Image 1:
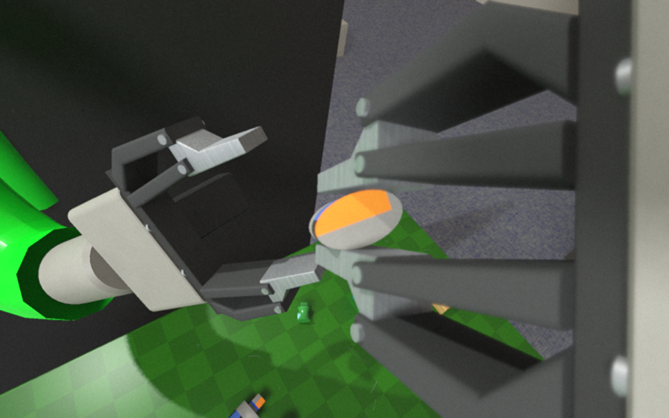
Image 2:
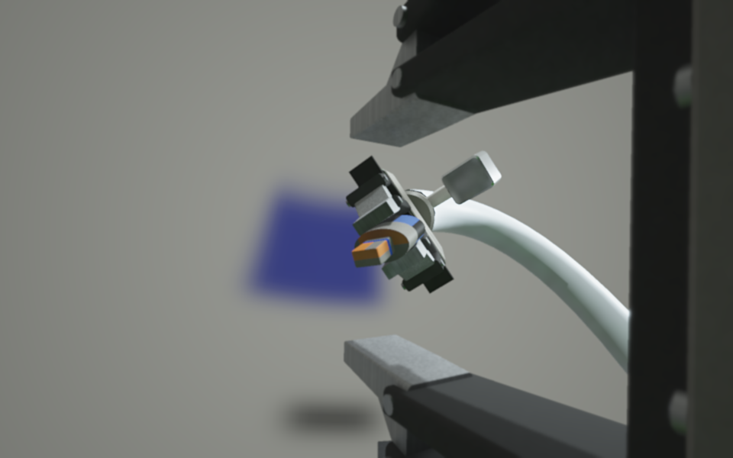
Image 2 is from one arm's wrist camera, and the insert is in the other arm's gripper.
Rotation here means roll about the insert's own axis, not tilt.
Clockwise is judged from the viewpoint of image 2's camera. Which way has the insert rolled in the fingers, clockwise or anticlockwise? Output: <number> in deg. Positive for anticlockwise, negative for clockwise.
-21
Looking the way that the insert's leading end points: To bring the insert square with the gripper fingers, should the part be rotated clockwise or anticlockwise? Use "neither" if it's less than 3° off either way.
Clockwise
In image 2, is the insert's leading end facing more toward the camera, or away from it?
Toward
